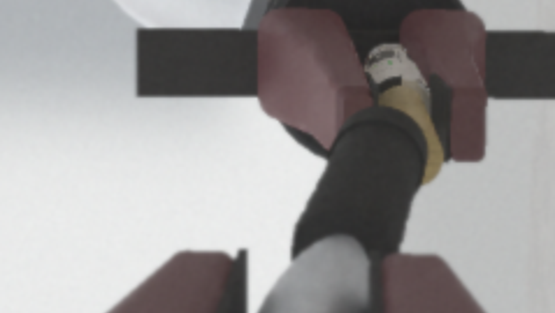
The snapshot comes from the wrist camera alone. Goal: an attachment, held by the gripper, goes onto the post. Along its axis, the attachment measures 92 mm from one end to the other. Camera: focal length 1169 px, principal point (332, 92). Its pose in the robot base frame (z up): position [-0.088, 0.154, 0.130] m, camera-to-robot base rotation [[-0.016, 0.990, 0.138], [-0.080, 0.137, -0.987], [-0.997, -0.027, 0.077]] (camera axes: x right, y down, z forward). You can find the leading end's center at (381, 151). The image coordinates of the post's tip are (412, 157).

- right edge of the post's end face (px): (443, 157)
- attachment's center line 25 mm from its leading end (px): (362, 200)
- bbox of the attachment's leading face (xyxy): [335, 105, 428, 195]
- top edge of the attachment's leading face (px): (381, 105)
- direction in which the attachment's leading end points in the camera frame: [0.14, -0.22, 0.96]

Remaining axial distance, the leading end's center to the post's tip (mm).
Unclear when looking along the axis: roughly 0 to 11 mm. A side view would settle it.
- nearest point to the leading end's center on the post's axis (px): (414, 162)
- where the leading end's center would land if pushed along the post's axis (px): (380, 146)

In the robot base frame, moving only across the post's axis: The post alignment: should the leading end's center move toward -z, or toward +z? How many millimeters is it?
5.2 mm -z

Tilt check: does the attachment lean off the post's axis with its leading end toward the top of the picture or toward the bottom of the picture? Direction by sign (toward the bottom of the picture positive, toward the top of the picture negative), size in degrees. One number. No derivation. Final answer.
-5

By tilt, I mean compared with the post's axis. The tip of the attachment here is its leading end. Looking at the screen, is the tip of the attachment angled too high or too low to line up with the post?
Too high

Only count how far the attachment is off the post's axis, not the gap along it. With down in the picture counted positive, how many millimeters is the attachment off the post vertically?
-1.9 mm

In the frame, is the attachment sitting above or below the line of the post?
Above

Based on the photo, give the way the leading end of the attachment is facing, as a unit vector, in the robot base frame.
[-0.09, -0.99, -0.06]

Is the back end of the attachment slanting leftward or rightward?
It slants leftward.

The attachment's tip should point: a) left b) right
a

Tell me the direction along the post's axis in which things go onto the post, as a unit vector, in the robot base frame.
[0.00, -1.00, 0.06]

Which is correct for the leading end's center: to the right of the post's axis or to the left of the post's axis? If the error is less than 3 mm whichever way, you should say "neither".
left

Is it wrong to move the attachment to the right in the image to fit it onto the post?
No
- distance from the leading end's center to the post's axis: 5.5 mm
